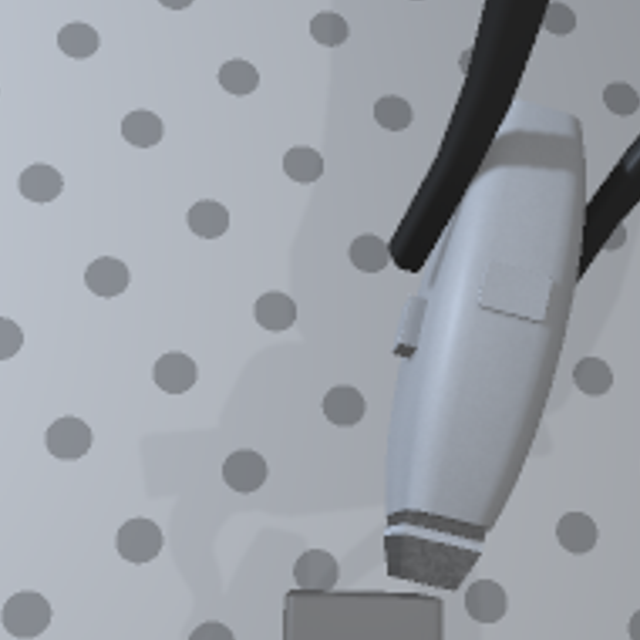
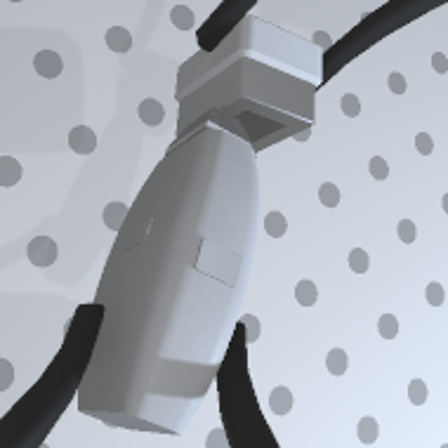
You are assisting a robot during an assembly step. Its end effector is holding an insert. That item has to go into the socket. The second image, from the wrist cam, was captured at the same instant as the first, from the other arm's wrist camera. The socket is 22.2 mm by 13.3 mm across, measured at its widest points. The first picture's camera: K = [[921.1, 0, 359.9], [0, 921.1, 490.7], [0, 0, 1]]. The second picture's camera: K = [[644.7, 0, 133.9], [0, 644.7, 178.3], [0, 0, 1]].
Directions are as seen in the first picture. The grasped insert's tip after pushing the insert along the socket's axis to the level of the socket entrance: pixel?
[420, 595]

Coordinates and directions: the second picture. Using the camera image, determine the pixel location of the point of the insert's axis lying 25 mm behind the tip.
[188, 208]

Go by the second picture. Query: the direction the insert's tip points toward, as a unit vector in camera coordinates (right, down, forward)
[0.29, -0.86, 0.43]

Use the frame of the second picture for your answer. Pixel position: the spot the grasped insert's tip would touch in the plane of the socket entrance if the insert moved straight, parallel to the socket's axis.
[213, 118]

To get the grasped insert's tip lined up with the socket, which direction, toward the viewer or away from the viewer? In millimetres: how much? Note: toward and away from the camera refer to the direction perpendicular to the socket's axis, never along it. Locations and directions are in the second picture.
6.9 mm away

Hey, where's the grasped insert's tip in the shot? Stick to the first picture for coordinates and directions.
[420, 583]

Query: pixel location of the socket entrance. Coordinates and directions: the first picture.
[358, 593]

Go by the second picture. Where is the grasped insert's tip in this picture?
[212, 125]

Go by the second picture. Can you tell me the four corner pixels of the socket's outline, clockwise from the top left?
[199, 137], [246, 110], [287, 125], [237, 150]

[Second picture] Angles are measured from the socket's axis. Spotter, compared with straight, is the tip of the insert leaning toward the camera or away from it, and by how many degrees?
Away from the camera, 6.7°

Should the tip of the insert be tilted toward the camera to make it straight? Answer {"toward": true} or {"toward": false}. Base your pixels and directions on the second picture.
{"toward": true}

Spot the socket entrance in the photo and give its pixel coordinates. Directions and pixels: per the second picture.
[241, 131]

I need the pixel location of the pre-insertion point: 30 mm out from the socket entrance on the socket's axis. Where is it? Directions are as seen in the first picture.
[363, 416]

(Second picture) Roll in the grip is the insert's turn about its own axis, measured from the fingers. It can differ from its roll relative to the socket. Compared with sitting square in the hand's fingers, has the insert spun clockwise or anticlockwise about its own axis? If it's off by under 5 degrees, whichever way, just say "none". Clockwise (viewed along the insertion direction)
Clockwise

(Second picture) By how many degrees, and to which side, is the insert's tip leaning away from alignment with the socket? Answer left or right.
9.5 degrees, right

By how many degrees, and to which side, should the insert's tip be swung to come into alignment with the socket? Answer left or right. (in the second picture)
9.5 degrees, left

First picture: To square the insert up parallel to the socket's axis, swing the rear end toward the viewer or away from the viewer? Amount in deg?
0.7 degrees toward

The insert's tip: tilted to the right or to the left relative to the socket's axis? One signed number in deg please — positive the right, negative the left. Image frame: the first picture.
-11.6

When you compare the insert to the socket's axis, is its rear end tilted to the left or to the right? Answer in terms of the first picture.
Right

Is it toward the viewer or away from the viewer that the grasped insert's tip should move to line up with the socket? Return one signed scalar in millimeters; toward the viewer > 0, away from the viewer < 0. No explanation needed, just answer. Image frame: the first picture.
-0.6
